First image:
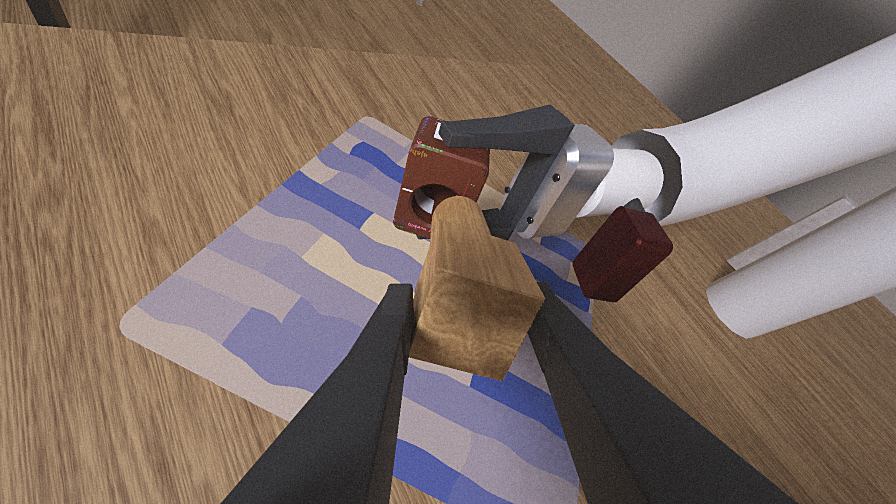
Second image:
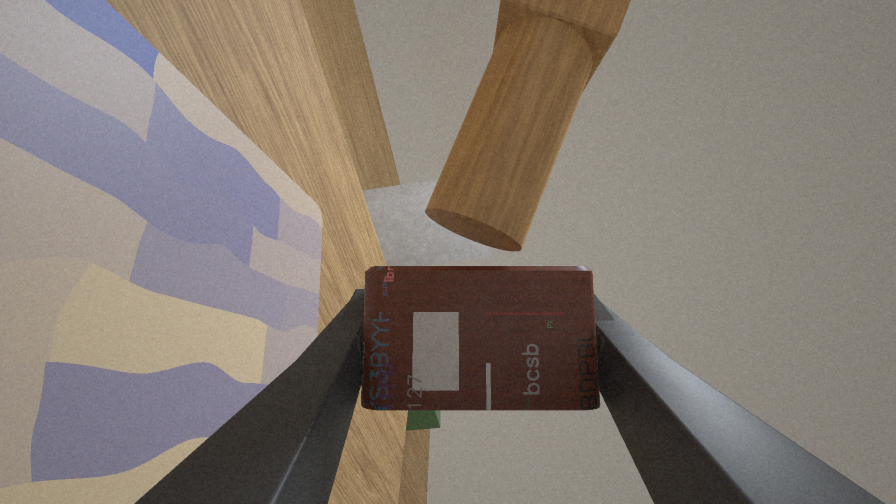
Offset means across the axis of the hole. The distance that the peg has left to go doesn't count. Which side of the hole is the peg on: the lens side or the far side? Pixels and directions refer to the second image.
the lens side

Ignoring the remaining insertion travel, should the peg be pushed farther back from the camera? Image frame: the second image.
Yes.

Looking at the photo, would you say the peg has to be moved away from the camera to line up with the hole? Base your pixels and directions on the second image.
Yes

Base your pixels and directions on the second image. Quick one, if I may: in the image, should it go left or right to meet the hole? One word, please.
left

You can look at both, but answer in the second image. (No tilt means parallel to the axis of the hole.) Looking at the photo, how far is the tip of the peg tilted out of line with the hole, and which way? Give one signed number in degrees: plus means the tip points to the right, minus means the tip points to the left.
-22°

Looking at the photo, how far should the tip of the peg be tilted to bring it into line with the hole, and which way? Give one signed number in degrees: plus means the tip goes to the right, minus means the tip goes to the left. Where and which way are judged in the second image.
22°
